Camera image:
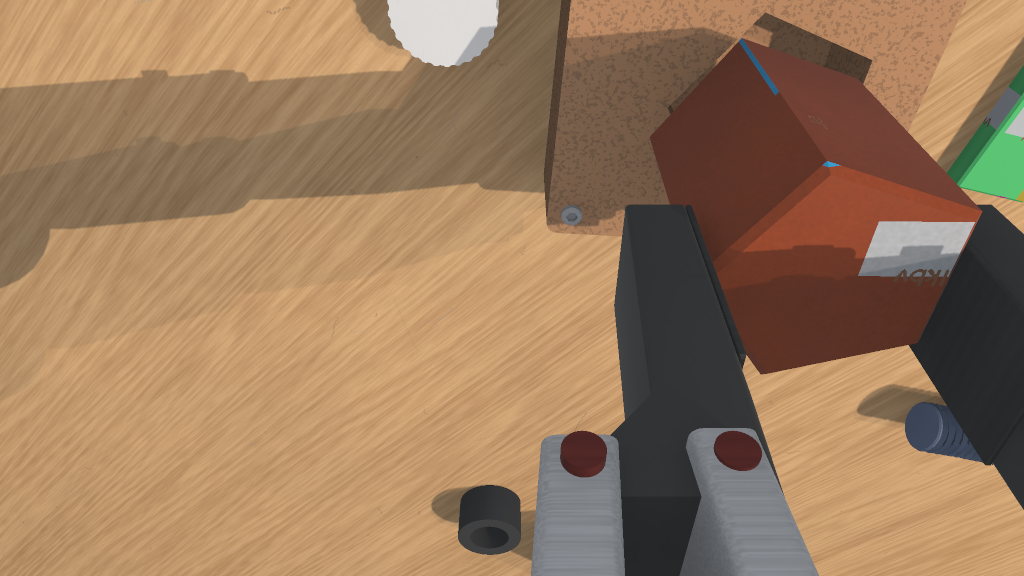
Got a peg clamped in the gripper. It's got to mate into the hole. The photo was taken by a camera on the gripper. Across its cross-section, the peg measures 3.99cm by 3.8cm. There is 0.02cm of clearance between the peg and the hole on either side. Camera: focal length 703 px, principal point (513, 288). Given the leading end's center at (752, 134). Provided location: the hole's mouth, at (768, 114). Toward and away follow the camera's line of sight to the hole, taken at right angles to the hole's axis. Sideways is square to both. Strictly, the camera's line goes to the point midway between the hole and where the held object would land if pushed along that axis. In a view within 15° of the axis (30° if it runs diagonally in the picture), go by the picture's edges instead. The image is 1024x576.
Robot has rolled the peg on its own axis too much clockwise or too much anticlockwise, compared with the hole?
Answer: anticlockwise
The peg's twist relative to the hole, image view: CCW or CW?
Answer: CCW
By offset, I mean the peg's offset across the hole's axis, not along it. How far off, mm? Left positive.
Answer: 5 mm
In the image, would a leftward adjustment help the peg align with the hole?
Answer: No
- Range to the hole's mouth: 15.9 cm
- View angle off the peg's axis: 31°
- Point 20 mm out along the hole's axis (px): (798, 160)
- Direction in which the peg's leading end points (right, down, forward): [0.01, -0.63, 0.78]
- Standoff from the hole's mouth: 6 mm
